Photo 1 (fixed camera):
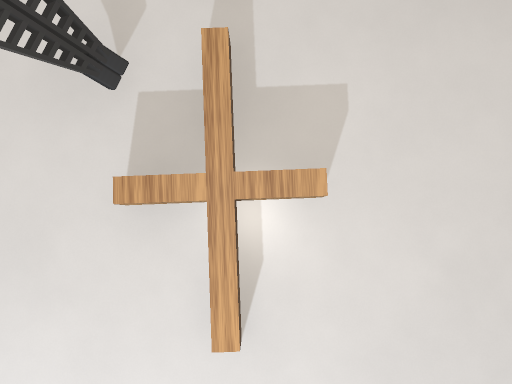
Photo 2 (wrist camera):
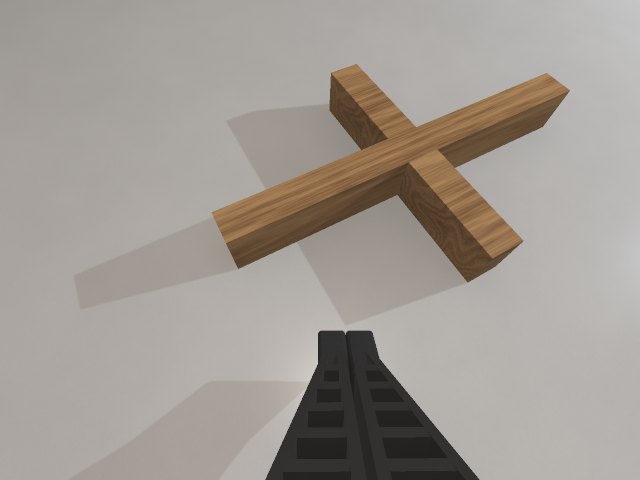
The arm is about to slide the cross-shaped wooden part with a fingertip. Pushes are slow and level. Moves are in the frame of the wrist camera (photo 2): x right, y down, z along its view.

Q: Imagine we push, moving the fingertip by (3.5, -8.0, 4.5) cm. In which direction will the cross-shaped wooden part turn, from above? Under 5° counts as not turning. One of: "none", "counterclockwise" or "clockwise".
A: none

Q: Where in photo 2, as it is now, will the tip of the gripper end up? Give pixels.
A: (414, 137)

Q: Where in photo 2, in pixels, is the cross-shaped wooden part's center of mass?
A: (406, 162)

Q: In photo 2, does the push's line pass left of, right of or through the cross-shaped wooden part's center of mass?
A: Through it

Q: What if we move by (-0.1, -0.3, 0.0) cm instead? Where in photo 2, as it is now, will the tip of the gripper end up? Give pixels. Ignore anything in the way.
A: (341, 332)

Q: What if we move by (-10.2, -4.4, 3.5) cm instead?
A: (99, 215)
